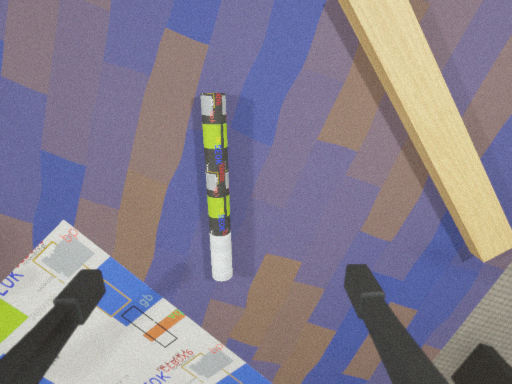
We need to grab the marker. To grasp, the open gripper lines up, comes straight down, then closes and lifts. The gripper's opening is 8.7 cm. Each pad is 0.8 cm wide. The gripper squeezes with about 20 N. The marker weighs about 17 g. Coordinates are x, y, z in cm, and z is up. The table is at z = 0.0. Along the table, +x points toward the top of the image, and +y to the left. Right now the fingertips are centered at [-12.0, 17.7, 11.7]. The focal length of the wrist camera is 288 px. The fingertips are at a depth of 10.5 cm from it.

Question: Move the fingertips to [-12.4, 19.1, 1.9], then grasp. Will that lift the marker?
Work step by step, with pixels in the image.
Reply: Open fingertips: [152, 192] and [279, 190]
Their height above the table: 1.9 cm
Way in: clear.
Between the pads: nothing. They close 0.2 cm short of it.
Answer: No.

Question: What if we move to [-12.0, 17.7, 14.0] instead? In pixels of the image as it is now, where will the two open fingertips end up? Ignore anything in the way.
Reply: [66, 332] and [368, 325]

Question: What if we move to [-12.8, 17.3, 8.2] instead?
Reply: [150, 247] and [328, 244]

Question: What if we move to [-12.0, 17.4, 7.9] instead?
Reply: [149, 229] and [328, 226]

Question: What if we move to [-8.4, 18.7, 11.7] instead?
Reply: [51, 186] and [326, 182]
